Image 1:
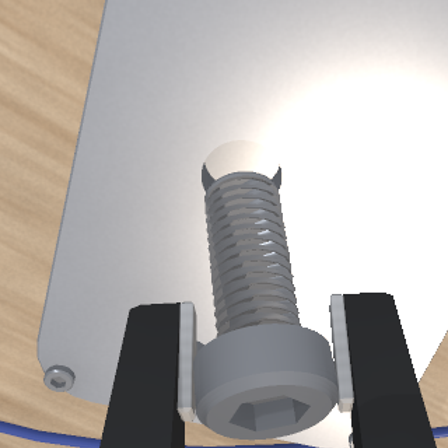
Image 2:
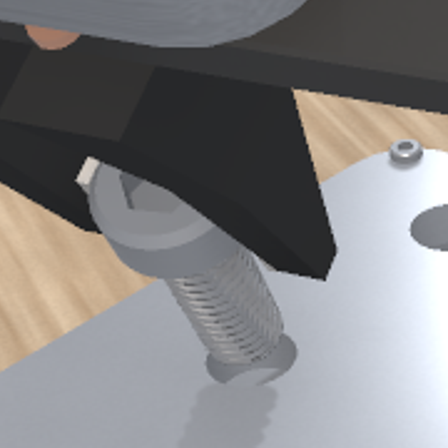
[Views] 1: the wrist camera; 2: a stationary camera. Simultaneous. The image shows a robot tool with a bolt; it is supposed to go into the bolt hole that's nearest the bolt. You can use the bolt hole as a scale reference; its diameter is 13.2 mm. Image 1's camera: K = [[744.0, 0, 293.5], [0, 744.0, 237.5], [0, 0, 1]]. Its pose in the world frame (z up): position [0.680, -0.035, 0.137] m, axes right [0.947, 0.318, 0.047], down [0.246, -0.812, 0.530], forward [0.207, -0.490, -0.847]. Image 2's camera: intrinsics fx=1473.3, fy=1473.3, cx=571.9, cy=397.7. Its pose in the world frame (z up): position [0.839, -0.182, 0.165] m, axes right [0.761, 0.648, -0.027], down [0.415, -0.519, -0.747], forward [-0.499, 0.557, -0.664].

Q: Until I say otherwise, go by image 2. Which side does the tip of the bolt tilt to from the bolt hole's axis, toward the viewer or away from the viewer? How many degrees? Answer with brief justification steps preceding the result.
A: If it were straight, the bolt would be seen about 53° from end-on
It's seen about 34° from end-on
Its rear end leans 53 - 34 = 19° toward the viewer, so its tip points away from the viewer
Answer: Away, 19°
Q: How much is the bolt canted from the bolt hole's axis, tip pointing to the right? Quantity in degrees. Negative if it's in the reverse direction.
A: 9
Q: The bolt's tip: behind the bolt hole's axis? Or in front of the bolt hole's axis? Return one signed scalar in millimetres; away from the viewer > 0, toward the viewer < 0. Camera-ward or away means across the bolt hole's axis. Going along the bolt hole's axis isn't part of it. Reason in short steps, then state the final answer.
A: Image 2: tip at (244, 331), bolt hole at (251, 357)
Image 1: tip at (241, 194), bolt hole at (241, 177)
Let g be the gap along the axis, d the offset away from image 2's camera, and s the offset to the right in image 2
s ≈ -0.3 mm
In image 2 it looks 3.7 mm out along the axis: 0.78 g + 0.62 d = 3.7
In image 1 it looks 2.7 mm out along the axis: 0.46 g - 0.66 d - 0.6 s = 2.7
Solving: g = 5.0 mm, d = -0.3 mm
Answer: -0.3
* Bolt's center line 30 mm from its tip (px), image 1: (263, 364)
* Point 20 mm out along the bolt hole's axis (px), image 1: (240, 242)
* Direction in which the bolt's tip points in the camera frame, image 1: [-0.14, -0.79, 0.60]
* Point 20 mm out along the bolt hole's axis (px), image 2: (226, 244)
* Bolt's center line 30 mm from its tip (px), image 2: (179, 212)
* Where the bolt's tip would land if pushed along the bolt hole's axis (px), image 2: (250, 359)
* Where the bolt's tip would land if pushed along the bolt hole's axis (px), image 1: (242, 179)
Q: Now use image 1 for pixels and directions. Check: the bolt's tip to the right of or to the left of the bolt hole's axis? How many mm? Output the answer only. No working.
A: Right, 0.1 mm
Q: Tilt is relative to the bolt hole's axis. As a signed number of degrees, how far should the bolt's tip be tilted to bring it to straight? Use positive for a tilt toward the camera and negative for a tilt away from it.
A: -20°
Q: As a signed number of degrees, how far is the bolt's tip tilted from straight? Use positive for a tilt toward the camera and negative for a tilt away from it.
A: +20°
